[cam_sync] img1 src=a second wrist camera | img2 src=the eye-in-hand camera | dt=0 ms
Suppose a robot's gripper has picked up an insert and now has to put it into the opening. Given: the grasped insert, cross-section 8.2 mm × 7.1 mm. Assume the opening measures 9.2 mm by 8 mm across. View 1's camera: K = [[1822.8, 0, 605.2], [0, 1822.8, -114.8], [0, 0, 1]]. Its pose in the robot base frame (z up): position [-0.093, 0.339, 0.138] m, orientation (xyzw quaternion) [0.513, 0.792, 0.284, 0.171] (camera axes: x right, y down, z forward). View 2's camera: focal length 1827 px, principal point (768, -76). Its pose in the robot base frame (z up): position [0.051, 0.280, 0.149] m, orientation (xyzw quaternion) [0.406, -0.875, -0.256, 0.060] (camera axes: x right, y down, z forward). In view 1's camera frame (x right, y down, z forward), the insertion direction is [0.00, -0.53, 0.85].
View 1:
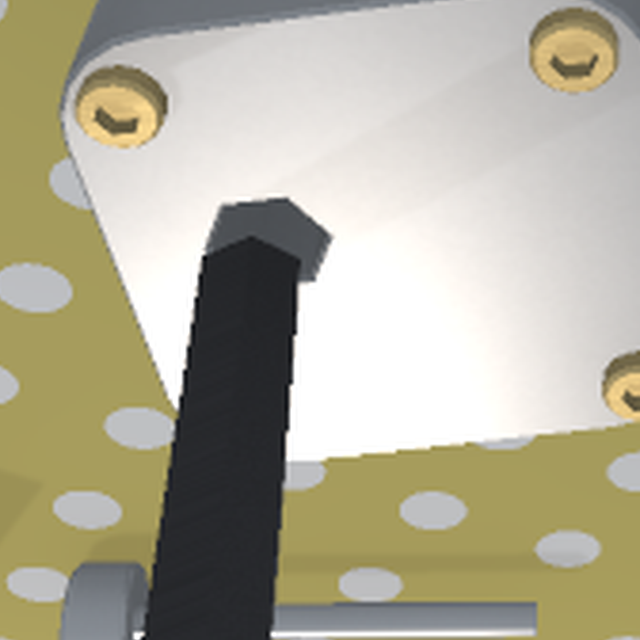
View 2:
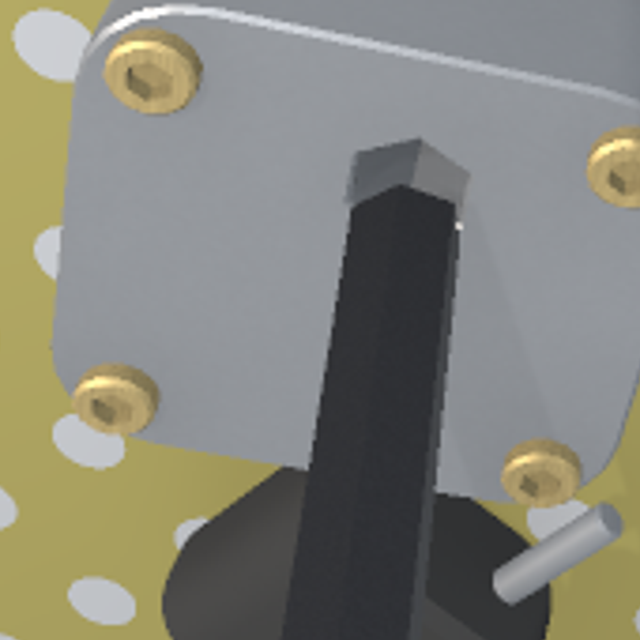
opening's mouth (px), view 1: (268, 244)
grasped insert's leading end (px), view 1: (250, 278)
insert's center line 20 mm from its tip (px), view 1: (227, 480)
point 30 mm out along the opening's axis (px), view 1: (192, 587)
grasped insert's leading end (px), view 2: (406, 221)
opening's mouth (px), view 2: (408, 190)
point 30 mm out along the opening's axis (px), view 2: (327, 526)
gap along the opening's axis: 4 mm
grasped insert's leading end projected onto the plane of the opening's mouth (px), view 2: (415, 185)
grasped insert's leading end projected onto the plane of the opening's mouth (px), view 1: (259, 241)
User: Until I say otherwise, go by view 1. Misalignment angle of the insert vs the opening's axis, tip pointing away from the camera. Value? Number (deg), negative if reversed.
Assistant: 6
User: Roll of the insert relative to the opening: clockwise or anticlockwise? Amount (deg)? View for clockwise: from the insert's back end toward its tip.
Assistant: 15° anticlockwise
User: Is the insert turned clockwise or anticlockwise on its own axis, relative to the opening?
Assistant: anticlockwise
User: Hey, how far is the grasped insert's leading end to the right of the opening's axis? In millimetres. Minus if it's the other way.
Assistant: -1
